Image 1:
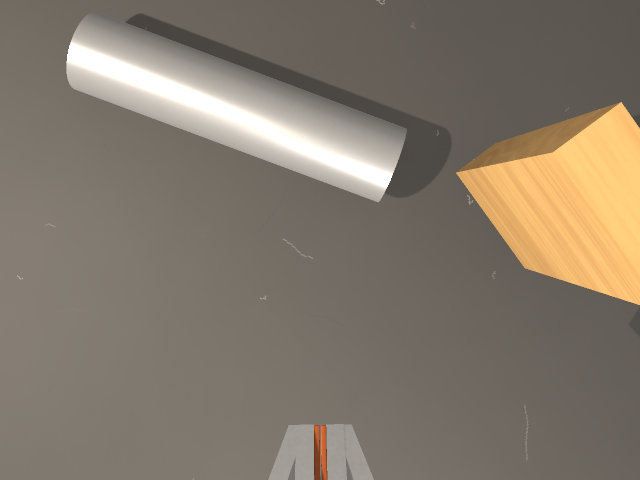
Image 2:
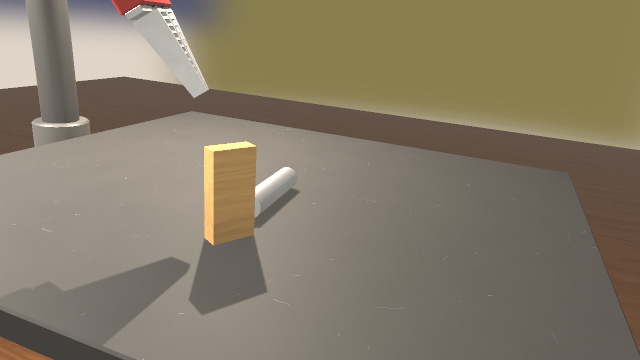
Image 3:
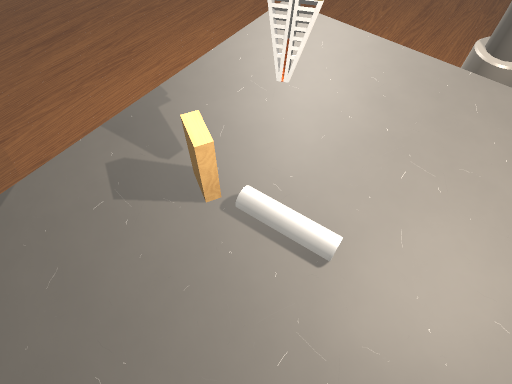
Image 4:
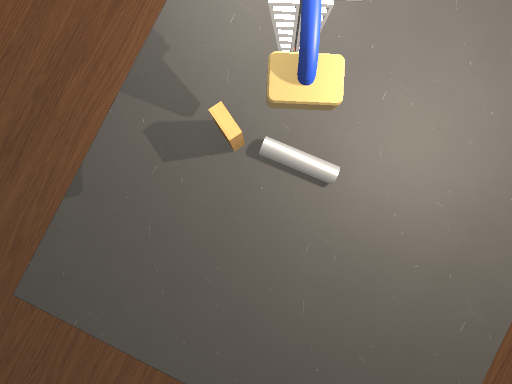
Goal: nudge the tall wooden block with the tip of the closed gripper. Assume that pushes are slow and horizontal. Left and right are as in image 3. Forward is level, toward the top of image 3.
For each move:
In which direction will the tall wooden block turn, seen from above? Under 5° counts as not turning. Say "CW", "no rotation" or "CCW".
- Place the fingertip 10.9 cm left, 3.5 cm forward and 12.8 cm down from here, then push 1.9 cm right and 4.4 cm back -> no rotation
